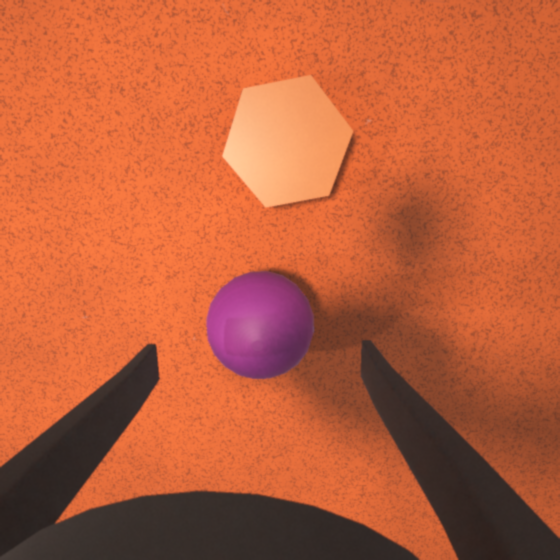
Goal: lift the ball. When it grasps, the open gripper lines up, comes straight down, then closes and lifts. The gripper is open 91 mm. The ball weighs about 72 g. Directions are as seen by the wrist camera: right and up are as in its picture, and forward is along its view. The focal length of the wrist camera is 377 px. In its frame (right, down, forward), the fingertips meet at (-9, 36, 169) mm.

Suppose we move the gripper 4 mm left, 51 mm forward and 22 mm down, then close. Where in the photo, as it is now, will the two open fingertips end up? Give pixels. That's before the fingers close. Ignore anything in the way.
(179, 380) and (334, 378)

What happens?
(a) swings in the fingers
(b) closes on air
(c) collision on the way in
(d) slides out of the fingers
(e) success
d

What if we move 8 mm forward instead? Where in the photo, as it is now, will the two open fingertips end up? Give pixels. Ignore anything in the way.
(163, 358) and (357, 355)
